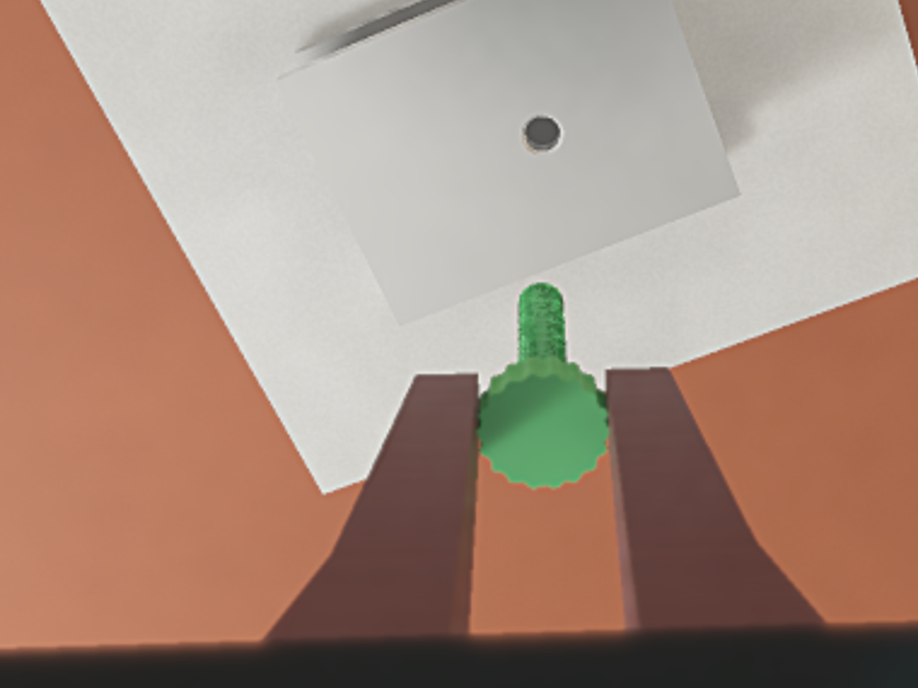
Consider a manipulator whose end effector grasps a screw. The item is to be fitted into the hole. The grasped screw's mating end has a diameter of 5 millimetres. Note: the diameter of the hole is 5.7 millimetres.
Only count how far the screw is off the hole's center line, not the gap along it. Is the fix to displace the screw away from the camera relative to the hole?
Yes

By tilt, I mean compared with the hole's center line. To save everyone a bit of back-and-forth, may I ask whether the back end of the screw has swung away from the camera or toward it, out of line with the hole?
Away

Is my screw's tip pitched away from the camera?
No.
